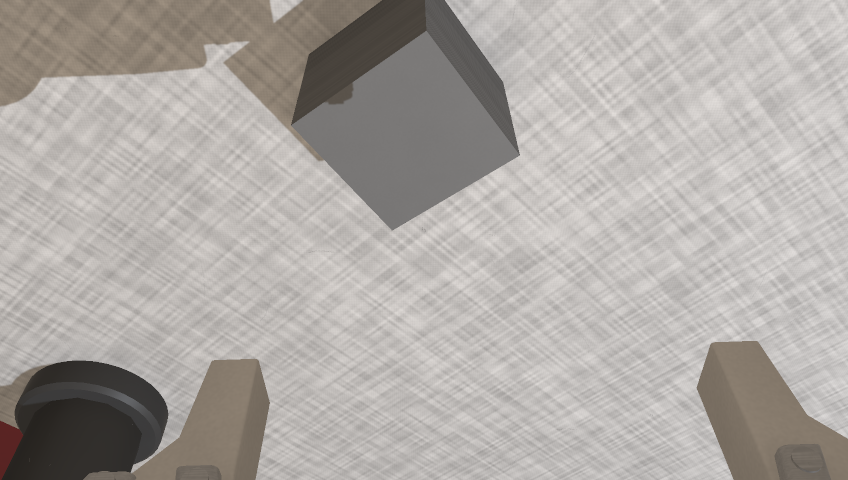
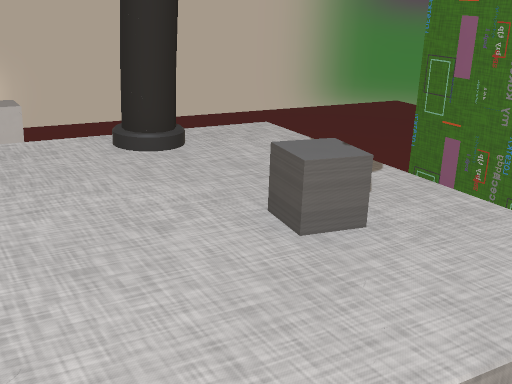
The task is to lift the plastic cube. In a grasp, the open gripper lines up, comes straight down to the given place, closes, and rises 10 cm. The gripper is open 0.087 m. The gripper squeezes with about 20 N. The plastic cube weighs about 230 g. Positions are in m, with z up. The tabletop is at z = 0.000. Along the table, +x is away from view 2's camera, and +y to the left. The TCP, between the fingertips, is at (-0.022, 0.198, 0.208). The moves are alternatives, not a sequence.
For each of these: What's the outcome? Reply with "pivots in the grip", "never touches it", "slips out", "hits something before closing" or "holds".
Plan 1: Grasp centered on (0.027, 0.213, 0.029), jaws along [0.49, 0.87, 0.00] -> slips out
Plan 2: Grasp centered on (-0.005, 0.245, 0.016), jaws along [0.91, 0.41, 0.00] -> holds
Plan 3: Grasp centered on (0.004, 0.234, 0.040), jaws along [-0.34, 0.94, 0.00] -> holds
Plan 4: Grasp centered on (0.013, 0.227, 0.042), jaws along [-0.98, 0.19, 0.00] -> hits something before closing
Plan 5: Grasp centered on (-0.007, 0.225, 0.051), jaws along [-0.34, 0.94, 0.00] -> holds
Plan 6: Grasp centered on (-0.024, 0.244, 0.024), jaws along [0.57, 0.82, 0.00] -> slips out
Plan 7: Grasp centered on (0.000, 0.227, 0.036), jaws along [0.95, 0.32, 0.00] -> holds
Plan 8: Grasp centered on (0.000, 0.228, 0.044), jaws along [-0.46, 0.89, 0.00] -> holds
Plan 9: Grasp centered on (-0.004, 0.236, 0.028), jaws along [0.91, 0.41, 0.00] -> holds
